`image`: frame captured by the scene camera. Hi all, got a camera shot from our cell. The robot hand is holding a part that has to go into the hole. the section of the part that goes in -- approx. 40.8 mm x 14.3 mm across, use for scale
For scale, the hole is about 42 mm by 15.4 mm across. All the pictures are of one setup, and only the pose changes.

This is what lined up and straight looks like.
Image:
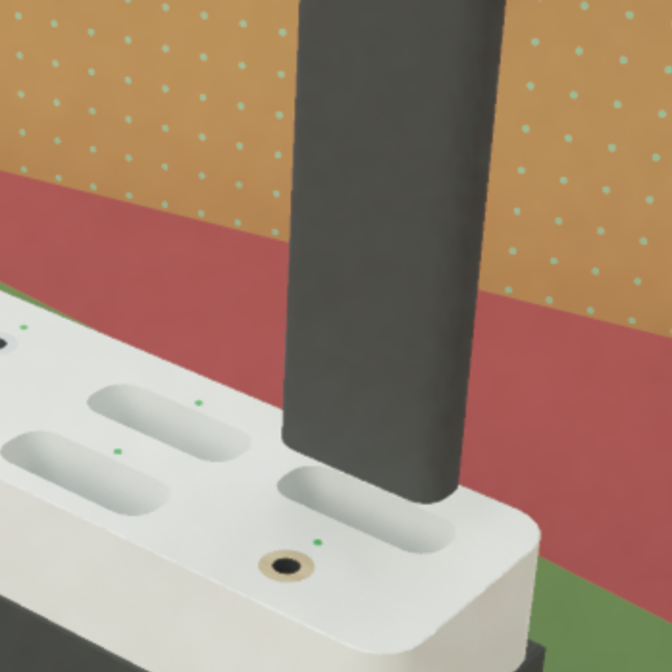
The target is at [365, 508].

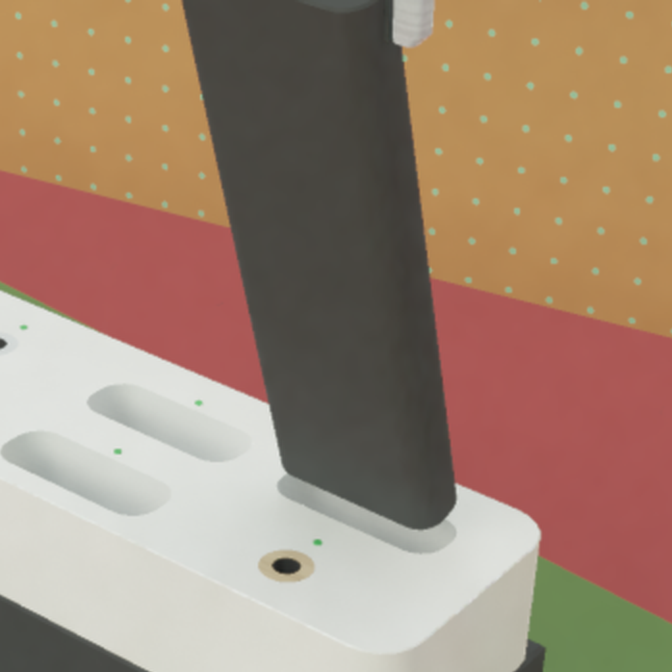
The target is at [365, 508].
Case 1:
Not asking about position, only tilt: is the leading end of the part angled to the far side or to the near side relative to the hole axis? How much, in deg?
Far side, 15°
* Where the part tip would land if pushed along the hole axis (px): [366, 508]
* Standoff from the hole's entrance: 7.0 mm

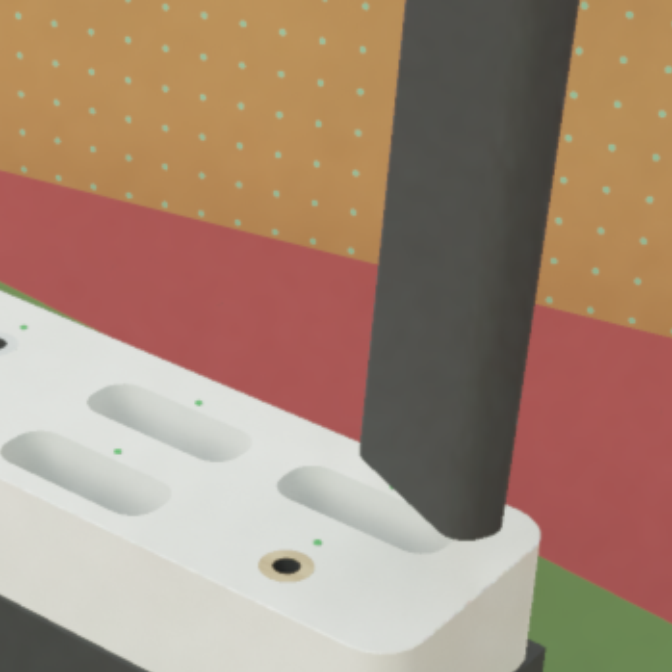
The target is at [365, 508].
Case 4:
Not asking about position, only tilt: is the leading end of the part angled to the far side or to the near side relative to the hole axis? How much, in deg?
Near side, 2°
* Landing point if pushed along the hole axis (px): [423, 547]
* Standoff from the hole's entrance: 14.1 mm

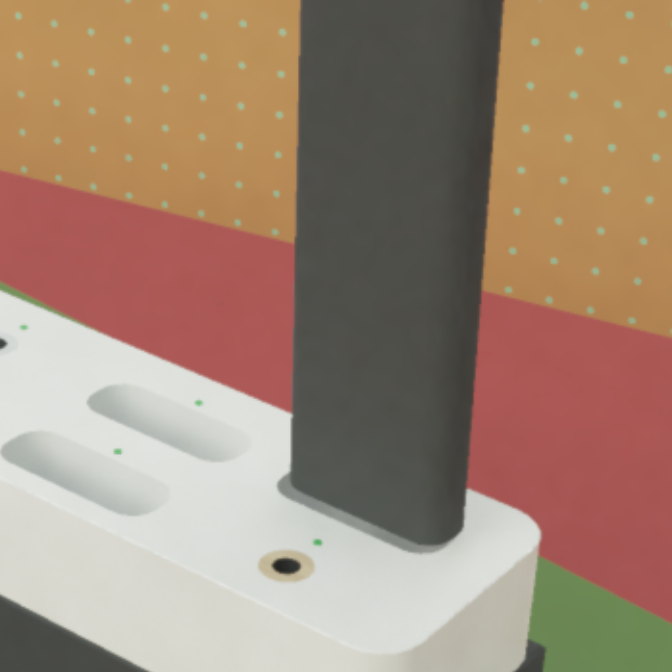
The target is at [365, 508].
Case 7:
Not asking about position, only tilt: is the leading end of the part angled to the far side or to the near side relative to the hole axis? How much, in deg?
Near side, 1°
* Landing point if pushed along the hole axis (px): [375, 512]
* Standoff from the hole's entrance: 2.1 mm

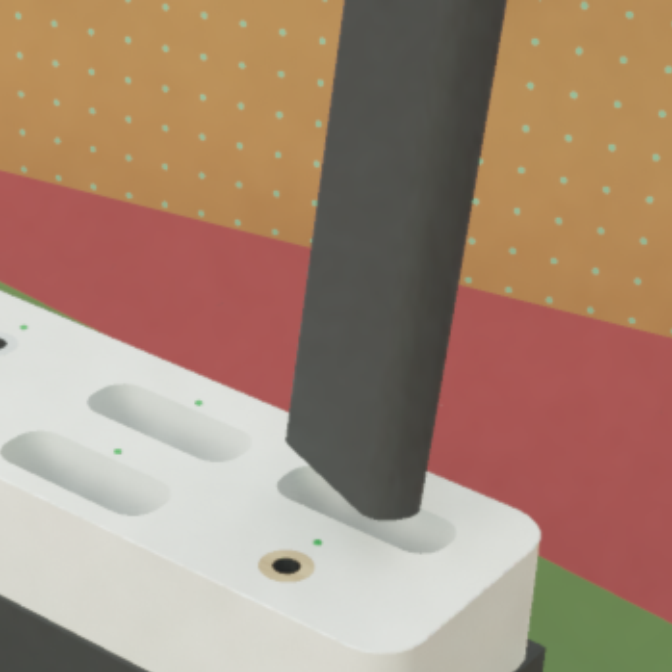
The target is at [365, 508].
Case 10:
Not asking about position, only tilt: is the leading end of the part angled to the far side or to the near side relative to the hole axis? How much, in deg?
Near side, 6°
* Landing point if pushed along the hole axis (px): [348, 511]
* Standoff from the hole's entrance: 9.1 mm
